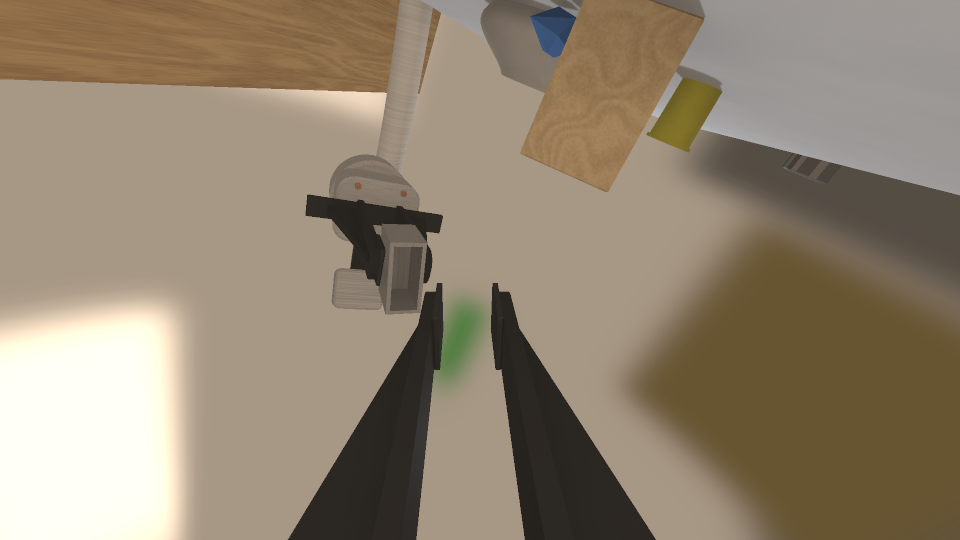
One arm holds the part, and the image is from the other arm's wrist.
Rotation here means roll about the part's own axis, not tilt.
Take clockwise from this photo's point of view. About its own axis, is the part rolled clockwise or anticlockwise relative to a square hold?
Anticlockwise
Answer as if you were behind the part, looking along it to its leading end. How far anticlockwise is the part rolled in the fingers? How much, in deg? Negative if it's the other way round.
-6
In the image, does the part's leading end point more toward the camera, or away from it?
Toward
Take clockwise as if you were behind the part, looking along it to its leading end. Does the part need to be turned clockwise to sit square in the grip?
No
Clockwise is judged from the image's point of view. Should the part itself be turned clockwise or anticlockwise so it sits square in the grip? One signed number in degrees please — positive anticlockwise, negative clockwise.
-6
